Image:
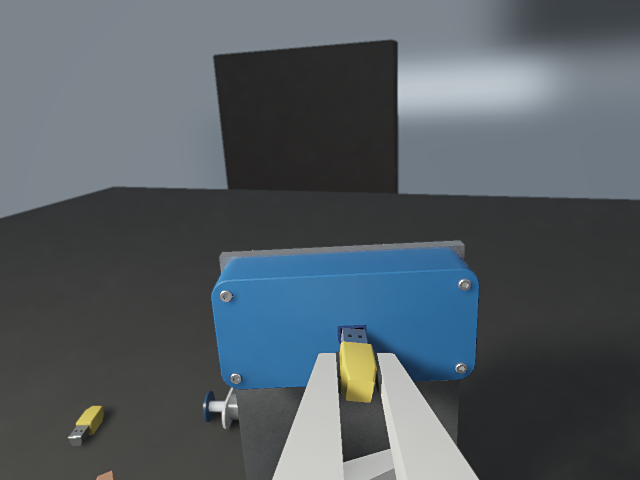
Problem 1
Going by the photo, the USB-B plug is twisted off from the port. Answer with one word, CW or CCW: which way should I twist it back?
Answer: CCW
